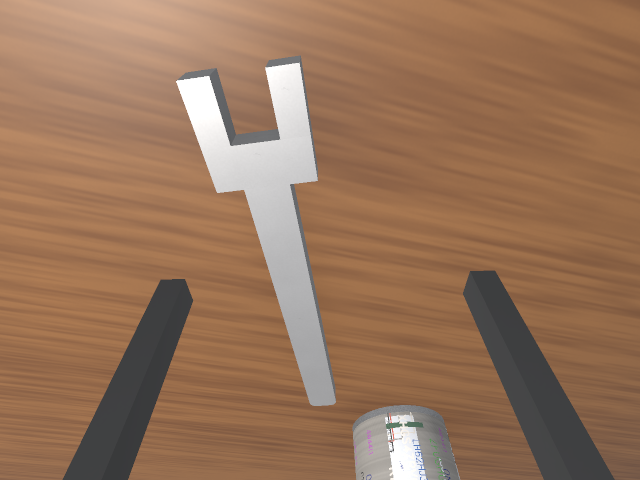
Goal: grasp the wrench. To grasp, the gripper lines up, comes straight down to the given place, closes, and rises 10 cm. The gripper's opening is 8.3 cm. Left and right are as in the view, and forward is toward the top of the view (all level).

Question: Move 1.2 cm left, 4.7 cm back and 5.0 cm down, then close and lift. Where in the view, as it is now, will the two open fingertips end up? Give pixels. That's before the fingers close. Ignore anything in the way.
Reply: [216, 279] and [383, 275]

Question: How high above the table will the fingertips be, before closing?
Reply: 0.4 cm

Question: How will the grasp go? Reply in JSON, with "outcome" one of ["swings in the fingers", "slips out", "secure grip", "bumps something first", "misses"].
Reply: {"outcome": "secure grip"}

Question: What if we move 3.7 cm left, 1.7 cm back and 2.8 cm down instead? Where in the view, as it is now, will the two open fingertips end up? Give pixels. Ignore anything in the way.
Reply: [126, 264] and [336, 258]

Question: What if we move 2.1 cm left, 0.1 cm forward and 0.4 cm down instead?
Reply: [127, 275] and [394, 268]

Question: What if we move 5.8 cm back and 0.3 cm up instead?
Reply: [221, 392] and [429, 387]

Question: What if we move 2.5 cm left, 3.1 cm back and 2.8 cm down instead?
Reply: [167, 291] and [364, 286]
